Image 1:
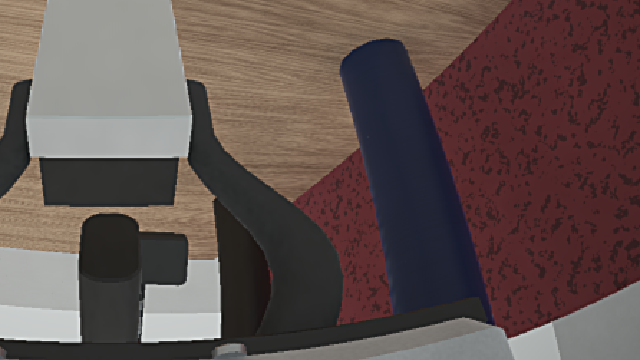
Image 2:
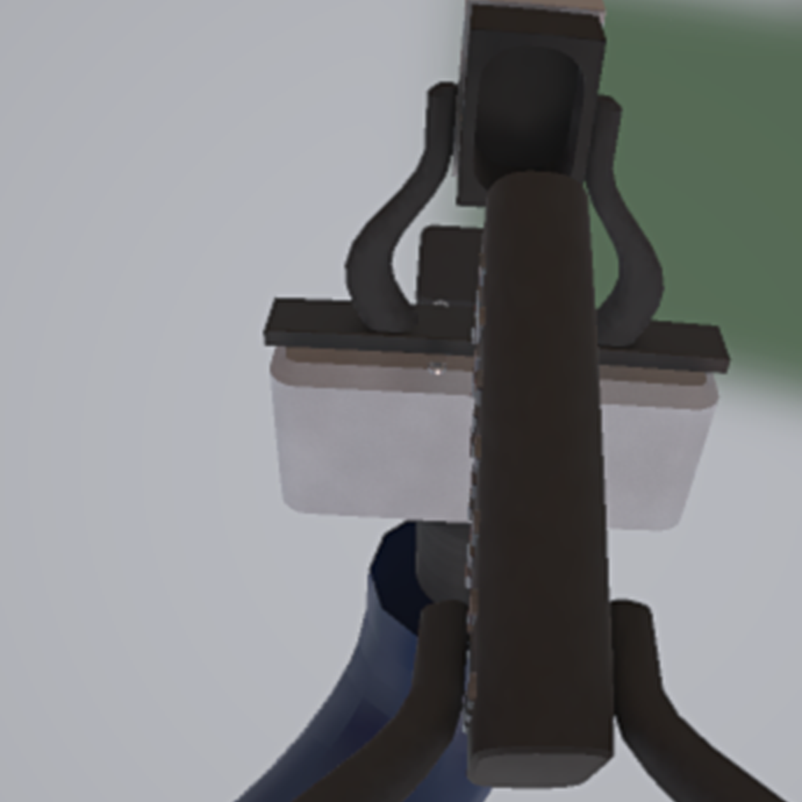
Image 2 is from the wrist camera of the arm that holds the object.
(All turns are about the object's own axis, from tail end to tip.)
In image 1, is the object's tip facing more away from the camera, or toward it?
Toward
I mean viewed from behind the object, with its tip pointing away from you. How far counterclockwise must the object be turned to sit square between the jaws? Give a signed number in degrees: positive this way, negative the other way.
7
